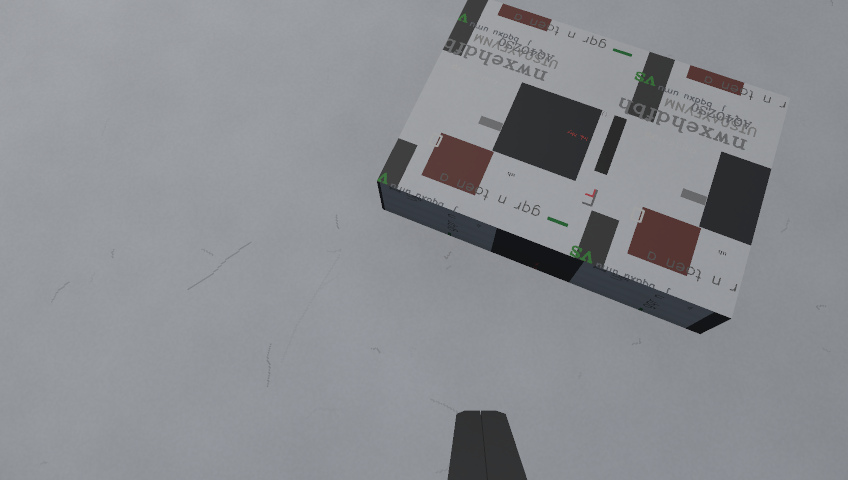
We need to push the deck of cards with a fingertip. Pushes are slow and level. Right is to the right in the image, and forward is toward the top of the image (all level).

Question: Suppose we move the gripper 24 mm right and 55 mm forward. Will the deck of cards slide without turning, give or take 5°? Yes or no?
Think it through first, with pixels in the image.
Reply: The push goes from (480, 419) to (568, 190).
In the image, it goes mostly up.
The center of mass is at (579, 155). Projected to the push's height, it's at (582, 150).
The push's line passes through the center of mass.
Pushing up, through the center of mass, slides it with almost no turn.
Answer: Yes
